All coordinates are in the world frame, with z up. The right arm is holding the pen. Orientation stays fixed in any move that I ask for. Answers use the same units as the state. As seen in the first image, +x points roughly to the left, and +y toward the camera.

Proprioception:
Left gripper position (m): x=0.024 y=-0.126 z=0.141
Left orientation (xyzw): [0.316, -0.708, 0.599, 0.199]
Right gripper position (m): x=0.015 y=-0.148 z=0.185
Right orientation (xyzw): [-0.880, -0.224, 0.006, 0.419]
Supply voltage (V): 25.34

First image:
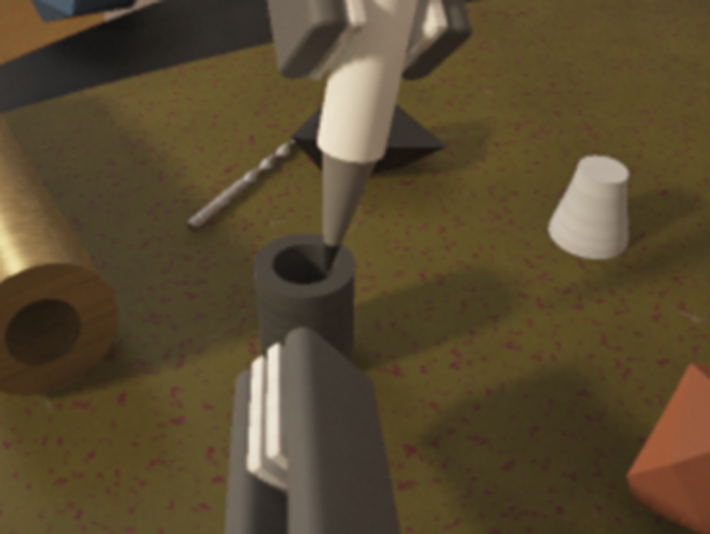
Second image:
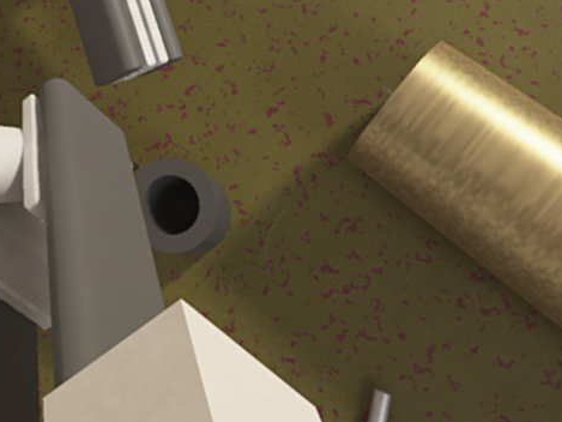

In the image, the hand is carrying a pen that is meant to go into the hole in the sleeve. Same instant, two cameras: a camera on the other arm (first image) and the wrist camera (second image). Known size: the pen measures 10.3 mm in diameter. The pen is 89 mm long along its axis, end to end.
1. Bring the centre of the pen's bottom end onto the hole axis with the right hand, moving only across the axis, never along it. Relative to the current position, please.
x=0.005 y=-0.008 z=0.000

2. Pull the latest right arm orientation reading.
[-0.880, -0.224, 0.006, 0.419]

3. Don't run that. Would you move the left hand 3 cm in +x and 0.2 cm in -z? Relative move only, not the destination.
x=0.030 y=0.000 z=-0.002
